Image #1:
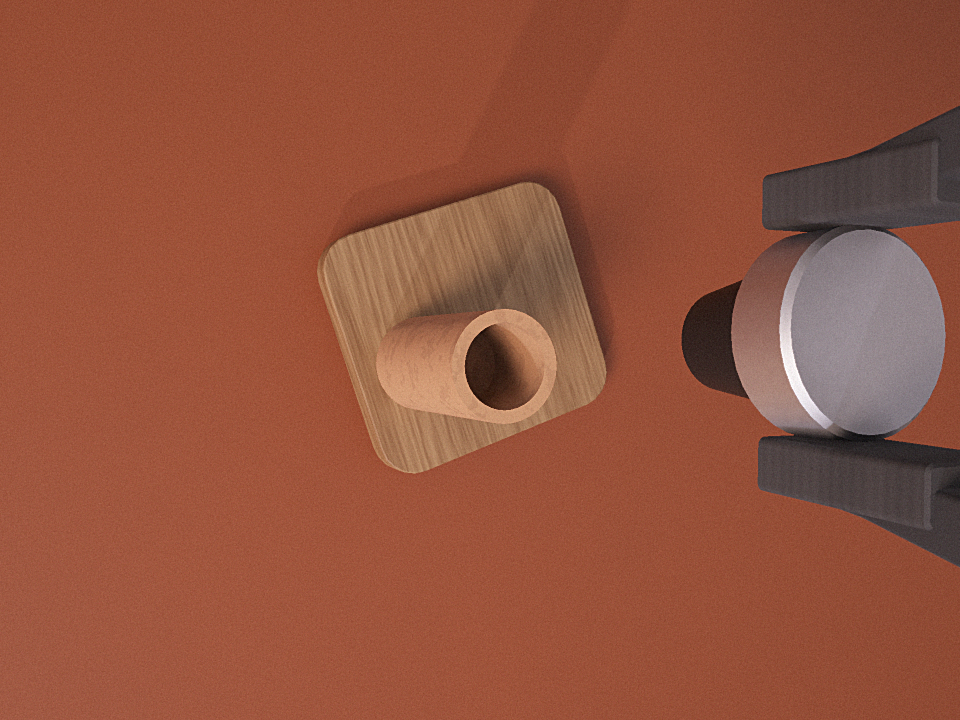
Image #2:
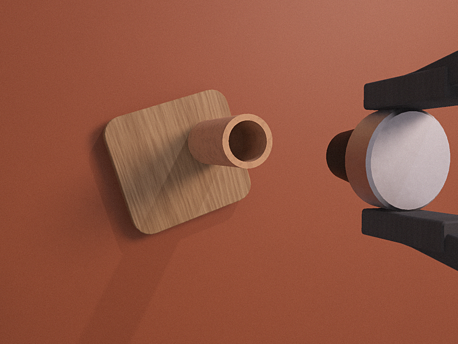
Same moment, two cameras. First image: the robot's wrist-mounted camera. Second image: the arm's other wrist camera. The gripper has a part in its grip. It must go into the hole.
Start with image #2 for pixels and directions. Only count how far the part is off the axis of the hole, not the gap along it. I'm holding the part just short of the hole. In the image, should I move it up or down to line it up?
up
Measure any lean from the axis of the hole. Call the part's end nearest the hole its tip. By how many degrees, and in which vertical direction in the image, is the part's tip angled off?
2° up
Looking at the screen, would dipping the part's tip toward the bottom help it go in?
Yes
